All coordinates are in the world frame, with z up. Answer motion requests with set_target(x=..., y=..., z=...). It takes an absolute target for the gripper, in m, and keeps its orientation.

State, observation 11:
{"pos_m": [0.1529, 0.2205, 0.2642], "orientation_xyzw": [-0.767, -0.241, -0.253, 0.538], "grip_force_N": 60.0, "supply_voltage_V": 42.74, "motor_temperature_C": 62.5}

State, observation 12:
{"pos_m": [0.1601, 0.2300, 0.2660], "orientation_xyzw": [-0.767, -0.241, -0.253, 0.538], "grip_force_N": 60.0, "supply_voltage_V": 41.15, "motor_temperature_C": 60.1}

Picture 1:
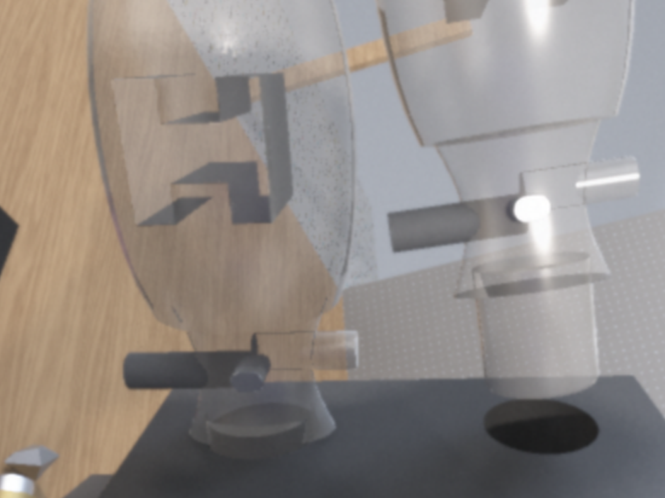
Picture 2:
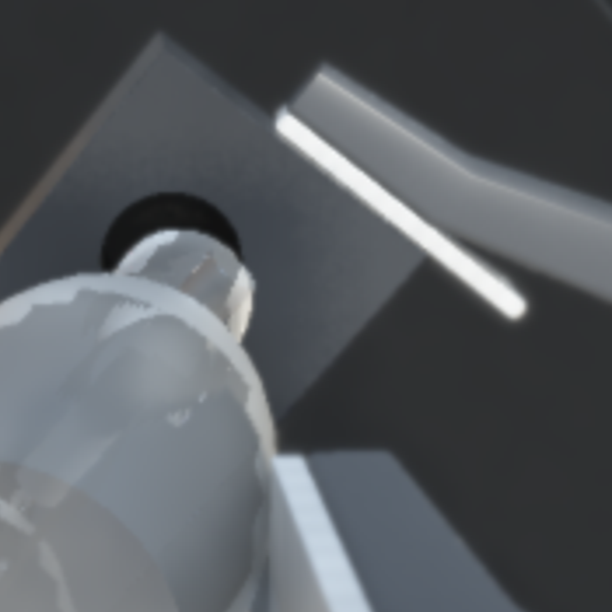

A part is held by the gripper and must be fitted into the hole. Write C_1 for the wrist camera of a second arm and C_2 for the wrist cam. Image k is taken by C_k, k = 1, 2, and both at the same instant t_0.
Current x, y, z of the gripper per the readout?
[0.1601, 0.2300, 0.2660]

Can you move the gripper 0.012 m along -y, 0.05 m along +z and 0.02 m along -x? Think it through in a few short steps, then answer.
Now at [0.1601, 0.2300, 0.2660]
Move by [-0.0200, -0.0120, 0.0500]
x: 0.1601 - 0.0200 = 0.1401
y: 0.2300 - 0.0120 = 0.2180
z: 0.2660 + 0.0500 = 0.3160
So: set_target(x=0.1401, y=0.2180, z=0.3160)

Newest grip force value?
60.0 N

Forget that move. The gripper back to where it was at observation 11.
set_target(x=0.1529, y=0.2205, z=0.2642)
